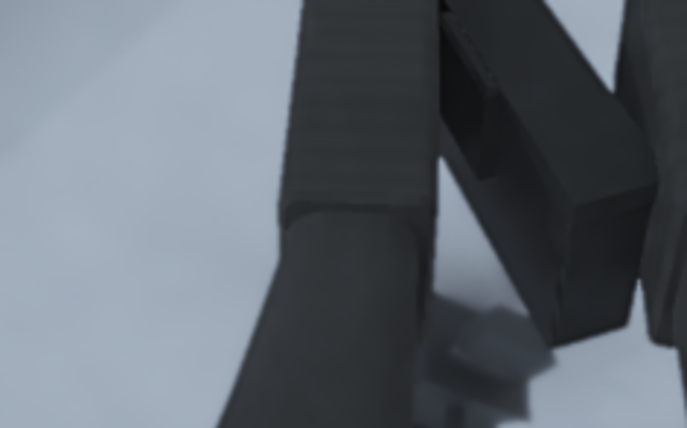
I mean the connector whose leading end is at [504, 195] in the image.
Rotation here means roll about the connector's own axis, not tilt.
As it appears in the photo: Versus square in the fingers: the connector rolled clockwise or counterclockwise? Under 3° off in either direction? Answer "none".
Counterclockwise

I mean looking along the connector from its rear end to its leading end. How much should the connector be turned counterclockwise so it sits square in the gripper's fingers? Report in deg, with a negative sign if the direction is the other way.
-21
